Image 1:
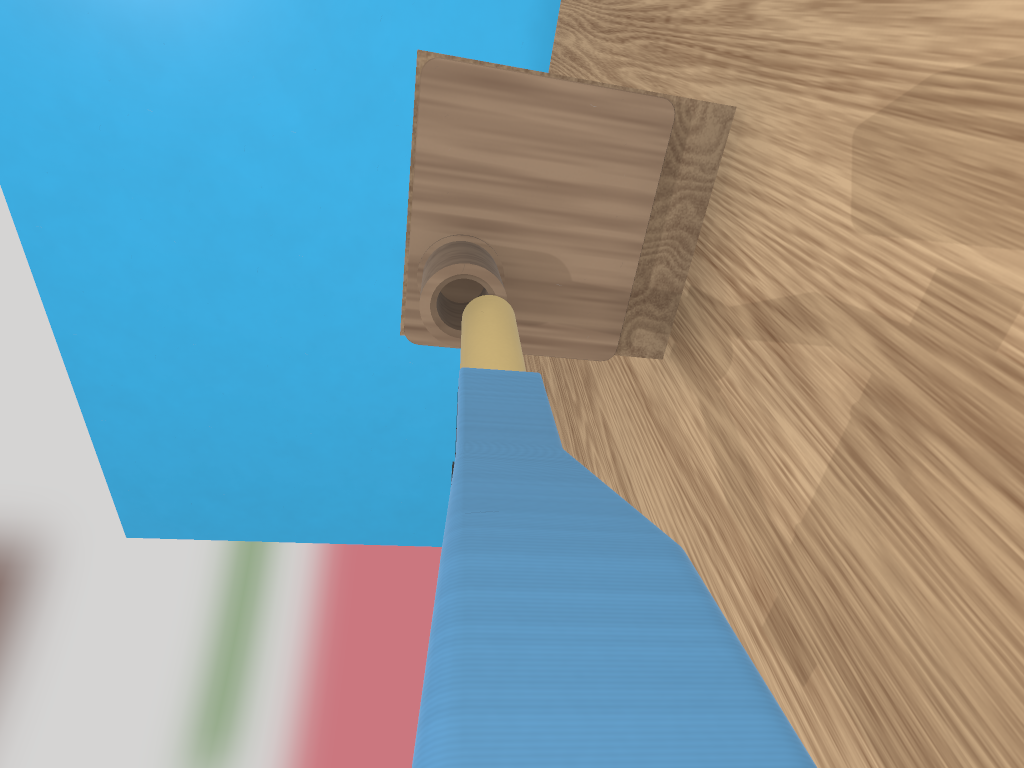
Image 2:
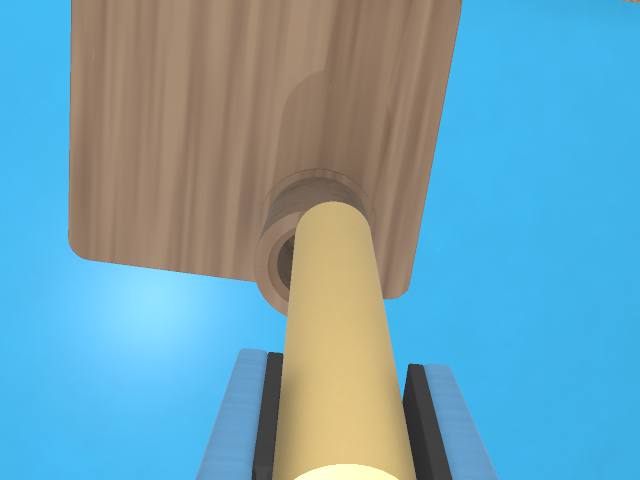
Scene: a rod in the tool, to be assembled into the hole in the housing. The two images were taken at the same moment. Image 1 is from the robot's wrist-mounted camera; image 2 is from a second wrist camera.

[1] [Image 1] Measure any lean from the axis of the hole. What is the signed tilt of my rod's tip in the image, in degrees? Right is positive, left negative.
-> 2.8°

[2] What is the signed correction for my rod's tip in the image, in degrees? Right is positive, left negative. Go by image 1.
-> -2.8°

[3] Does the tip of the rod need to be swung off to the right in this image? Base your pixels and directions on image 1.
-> No.

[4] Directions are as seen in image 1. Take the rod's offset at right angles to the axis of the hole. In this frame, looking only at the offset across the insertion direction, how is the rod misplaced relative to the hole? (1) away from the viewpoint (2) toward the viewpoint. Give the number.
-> 1

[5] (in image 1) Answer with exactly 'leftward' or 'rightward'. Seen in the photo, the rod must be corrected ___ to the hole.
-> leftward

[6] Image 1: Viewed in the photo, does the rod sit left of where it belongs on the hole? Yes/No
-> No
